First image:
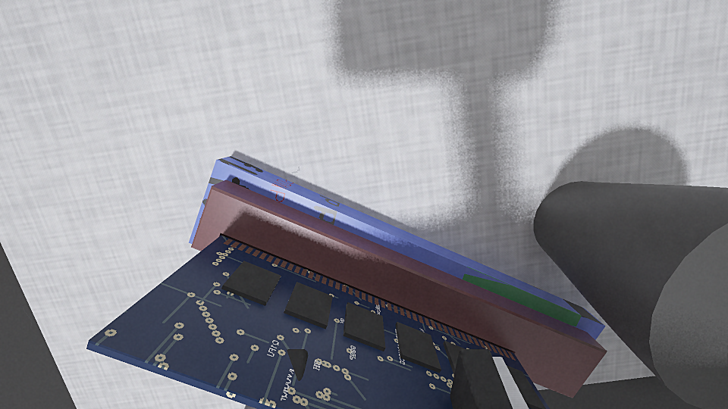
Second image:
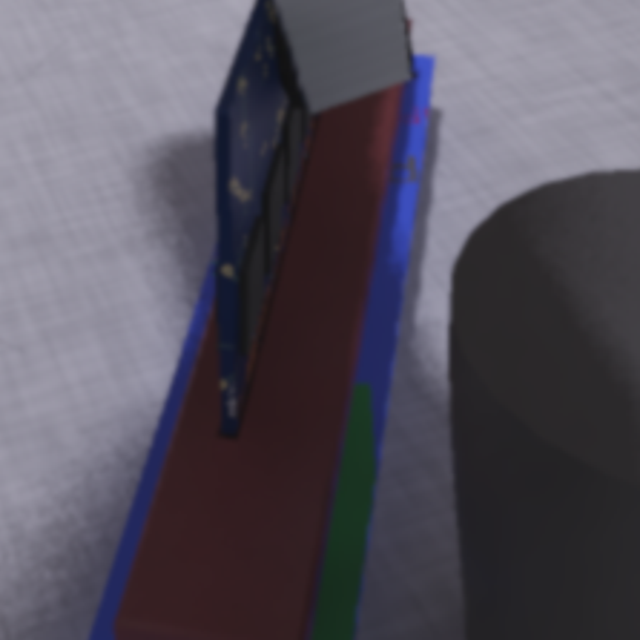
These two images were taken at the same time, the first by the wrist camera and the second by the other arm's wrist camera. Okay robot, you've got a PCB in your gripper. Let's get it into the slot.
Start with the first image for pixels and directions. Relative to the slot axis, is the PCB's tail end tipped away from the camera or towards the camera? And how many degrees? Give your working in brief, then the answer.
Leading end at (373, 299)
30 mm back along its center line: (378, 378)
If it were straight, that would be at (378, 378)
The difference has a component of 0.2 px away from the camera
At about 4.17 px/mm, that's 0.2 / 4.17 = 0.0 mm
Its tail end leans asin(0.0 / 30) = 0° that way
Answer: 0 degrees

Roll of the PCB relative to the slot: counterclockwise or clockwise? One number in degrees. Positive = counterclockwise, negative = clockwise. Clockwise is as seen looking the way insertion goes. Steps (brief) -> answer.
Across its leading end, its midline runs from (228, 240) to (505, 352)
Matched to the slot, that would run from (228, 240) to (505, 352)
So it's rolled about 0°
Answer: 0

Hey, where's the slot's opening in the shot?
(373, 299)

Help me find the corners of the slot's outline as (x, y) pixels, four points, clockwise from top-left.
(225, 234), (511, 350), (507, 356), (222, 242)

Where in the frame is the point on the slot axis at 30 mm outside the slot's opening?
(377, 378)

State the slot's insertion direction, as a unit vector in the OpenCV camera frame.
[0.00, -0.25, 0.97]

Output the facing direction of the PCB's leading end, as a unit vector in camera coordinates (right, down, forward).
[0.00, -0.25, 0.97]

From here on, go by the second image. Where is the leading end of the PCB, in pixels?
(291, 193)

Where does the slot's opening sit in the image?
(291, 194)

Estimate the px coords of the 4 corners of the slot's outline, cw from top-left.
(326, 32), (341, 33), (240, 430), (218, 427)

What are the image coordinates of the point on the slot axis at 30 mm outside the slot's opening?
(296, 6)

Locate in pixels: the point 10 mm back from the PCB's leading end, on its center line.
(293, 135)

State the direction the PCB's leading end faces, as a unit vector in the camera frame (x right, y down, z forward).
[0.01, 0.76, 0.65]

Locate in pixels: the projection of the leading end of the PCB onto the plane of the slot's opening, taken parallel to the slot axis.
(291, 194)

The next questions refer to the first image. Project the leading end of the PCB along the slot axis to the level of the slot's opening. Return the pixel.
(373, 298)
